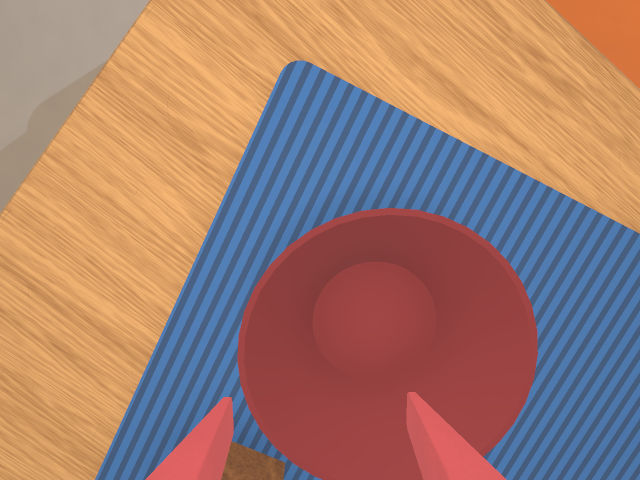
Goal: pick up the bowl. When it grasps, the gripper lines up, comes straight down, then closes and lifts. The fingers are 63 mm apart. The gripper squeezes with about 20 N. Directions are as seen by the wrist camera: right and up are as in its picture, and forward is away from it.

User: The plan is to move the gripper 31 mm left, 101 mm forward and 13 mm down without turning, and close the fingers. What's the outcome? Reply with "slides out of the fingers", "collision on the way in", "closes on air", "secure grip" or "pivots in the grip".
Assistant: pivots in the grip

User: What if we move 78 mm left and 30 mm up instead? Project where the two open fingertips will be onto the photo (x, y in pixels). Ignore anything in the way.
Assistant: [17, 329] and [192, 325]

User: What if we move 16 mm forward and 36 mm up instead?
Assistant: [240, 308] and [398, 304]

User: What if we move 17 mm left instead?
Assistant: [185, 413] and [359, 409]

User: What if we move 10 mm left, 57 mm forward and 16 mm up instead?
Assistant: [233, 336] and [363, 333]
